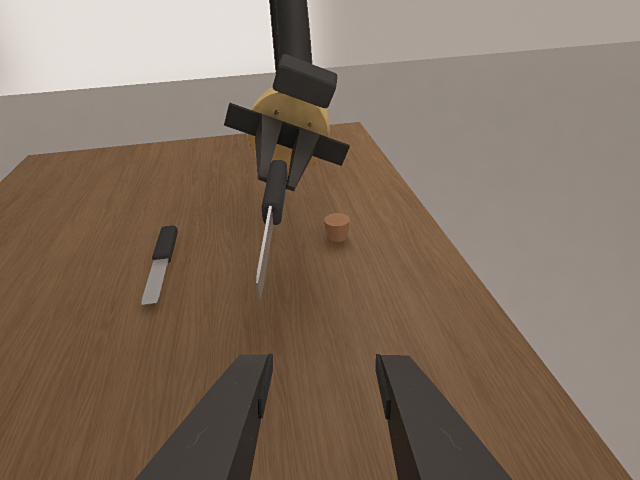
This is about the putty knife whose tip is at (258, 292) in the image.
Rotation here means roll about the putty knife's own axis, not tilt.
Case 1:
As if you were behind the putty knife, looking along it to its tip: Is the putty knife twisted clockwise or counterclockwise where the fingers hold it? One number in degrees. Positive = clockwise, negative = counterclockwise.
20
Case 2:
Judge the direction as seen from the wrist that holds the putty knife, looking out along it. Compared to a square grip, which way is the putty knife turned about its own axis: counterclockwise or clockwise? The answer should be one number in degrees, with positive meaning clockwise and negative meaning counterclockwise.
20
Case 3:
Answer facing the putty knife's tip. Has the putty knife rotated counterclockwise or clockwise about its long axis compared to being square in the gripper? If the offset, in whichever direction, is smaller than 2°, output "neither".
Counterclockwise
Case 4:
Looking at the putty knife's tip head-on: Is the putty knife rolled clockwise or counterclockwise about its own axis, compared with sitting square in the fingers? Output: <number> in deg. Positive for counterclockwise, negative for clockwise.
20
